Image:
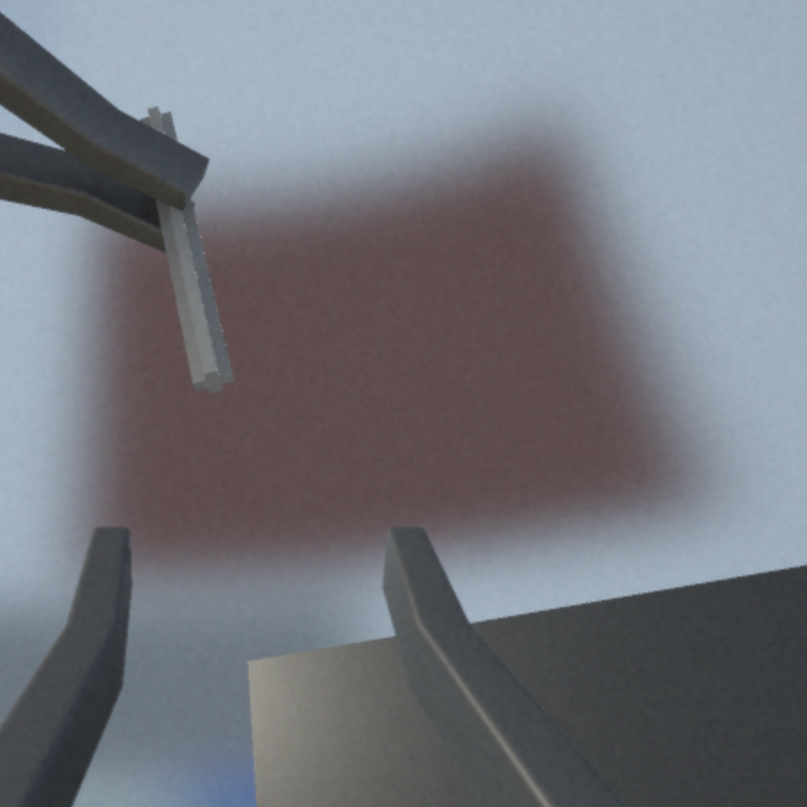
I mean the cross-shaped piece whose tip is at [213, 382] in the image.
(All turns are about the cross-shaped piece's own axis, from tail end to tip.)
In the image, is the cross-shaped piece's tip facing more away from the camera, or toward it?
Toward

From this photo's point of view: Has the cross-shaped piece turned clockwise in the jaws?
No

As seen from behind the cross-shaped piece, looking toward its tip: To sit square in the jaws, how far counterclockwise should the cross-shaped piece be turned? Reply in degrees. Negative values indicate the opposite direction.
23

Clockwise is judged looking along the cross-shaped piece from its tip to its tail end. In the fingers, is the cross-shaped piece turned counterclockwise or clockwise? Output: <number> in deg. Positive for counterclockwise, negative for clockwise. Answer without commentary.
23
